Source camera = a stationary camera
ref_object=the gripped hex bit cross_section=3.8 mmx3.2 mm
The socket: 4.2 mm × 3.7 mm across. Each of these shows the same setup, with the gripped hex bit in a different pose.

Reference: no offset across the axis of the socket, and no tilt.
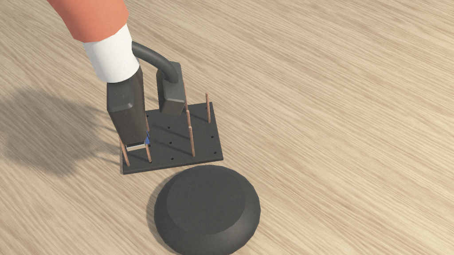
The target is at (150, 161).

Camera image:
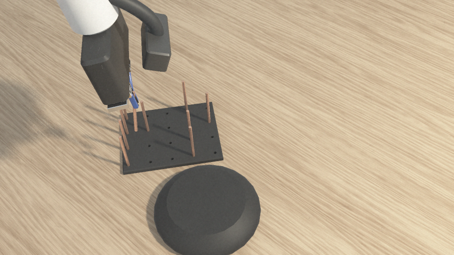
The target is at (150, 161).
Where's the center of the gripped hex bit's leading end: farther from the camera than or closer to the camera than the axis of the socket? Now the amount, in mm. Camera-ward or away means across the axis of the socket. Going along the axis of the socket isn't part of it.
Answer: Closer, 1.8 mm
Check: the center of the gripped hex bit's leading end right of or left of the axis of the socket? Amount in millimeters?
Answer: Left, 7.6 mm
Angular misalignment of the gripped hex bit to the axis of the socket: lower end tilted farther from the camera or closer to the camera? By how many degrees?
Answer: Closer, 1.7 degrees
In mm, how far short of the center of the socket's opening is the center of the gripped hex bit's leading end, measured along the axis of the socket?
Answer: 66.2 mm

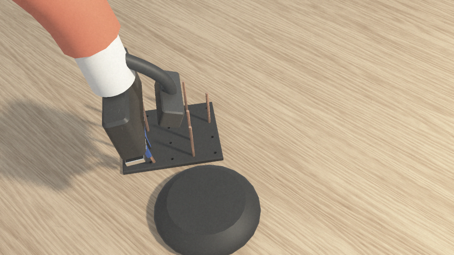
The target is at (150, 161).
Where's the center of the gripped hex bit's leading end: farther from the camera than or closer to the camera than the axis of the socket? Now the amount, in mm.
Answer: Closer, 6.0 mm
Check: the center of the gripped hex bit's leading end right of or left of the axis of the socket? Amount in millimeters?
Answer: Right, 4.8 mm
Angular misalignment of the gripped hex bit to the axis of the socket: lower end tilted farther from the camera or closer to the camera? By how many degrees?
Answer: Farther, 17.1 degrees
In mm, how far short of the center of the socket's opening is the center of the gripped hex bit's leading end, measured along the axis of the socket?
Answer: 5.4 mm

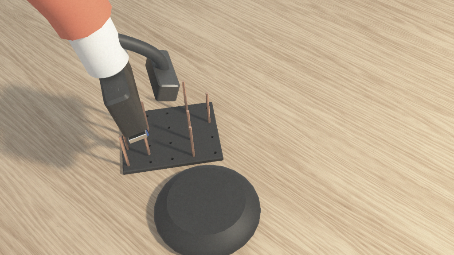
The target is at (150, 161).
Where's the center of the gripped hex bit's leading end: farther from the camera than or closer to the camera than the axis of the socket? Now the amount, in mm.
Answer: Farther, 10.1 mm
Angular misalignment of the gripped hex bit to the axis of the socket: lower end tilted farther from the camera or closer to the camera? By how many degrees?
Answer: 0.0 degrees
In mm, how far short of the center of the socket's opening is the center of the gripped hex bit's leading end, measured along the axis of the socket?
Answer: 3.5 mm
